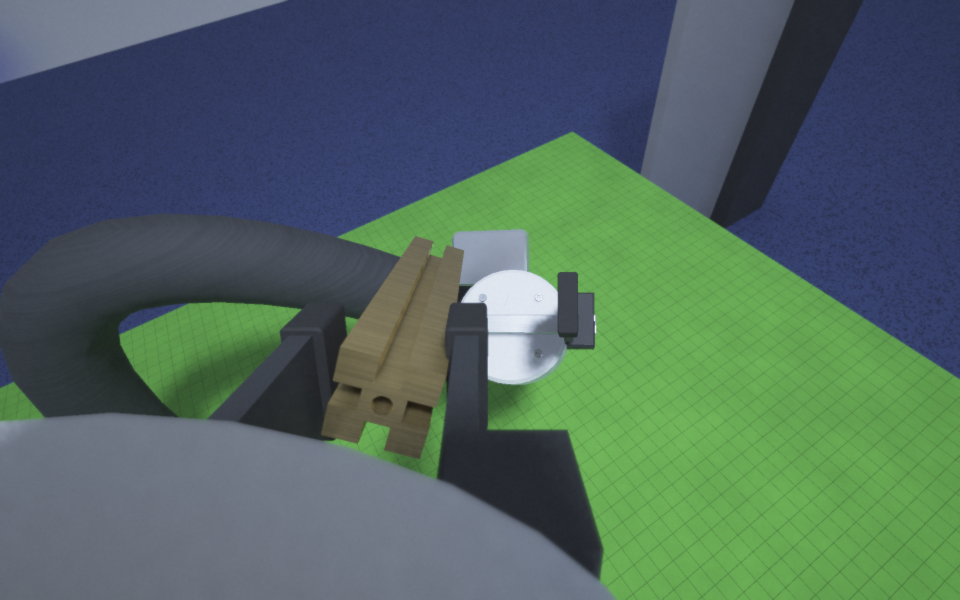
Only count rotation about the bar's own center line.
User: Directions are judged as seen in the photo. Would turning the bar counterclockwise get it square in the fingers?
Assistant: Yes
